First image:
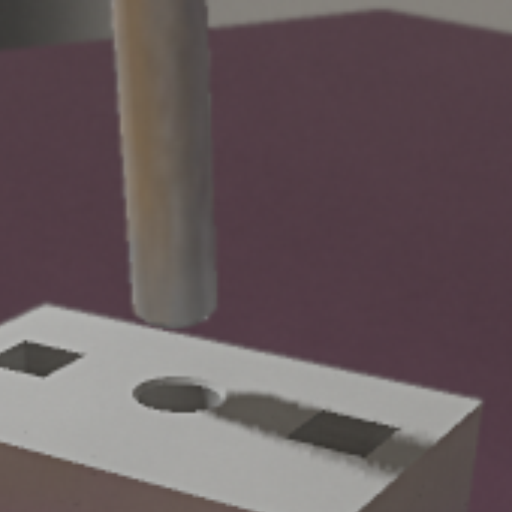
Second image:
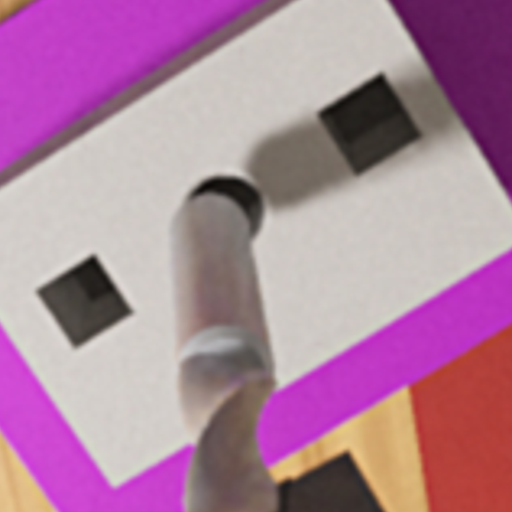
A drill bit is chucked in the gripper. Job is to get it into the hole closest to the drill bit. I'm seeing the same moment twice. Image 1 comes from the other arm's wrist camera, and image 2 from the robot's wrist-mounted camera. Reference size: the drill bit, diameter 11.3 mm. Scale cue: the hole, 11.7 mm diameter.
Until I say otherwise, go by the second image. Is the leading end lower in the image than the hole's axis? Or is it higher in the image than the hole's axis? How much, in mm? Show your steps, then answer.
Leading end at (208, 230), hole at (225, 214)
Gap along the axis ≈ 10.8 mm
Pushed straight in, it lands at (211, 213)
Its miss has a component of 0.5 px toward the top of the picture
Scale that way ≈ 6.77 px/mm
Offset = 0.5 / 6.77 = 0.1 mm
Final answer: 0.1 mm higher

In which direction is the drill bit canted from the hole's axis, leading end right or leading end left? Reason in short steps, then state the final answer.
Leading end at (208, 230)
50 mm back along its center line: (227, 380)
If it were straight, that would be at (195, 332)
The difference has a component of 31.3 px right
At about 9.01 px/mm, that's 31.3 / 9.01 = 3.5 mm
Its tail end leans asin(3.5 / 50) = 4° that way, so its leading end points left
Final answer: left

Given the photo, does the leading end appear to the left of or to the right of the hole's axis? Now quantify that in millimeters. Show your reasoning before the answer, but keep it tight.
Leading end at (208, 230), hole at (225, 214)
Gap along the axis ≈ 10.8 mm
Pushed straight in, it lands at (211, 213)
Its miss has a component of 14.2 px left
Scale that way ≈ 6.89 px/mm
Offset = 14.2 / 6.89 = 2.1 mm
Final answer: 2.1 mm left

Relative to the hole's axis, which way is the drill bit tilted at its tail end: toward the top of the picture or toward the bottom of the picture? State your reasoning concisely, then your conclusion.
Leading end at (208, 230)
50 mm back along its center line: (227, 380)
If it were straight, that would be at (195, 332)
The difference has a component of 49.0 px toward the bottom of the picture
At about 8.65 px/mm, that's 49.0 / 8.65 = 5.7 mm
Its tail end leans asin(5.7 / 50) = 7° that way, so its leading end points toward the top of the picture
Final answer: down

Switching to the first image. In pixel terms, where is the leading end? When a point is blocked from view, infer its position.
(175, 313)

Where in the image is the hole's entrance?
(180, 393)

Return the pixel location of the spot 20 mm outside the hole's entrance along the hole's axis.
(183, 250)

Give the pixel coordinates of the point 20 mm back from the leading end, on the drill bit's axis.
(168, 167)

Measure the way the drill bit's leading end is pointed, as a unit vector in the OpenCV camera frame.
[0.06, 0.79, 0.61]

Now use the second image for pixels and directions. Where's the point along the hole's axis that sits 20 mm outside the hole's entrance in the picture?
(222, 246)

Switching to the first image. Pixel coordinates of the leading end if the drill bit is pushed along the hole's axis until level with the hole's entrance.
(174, 388)
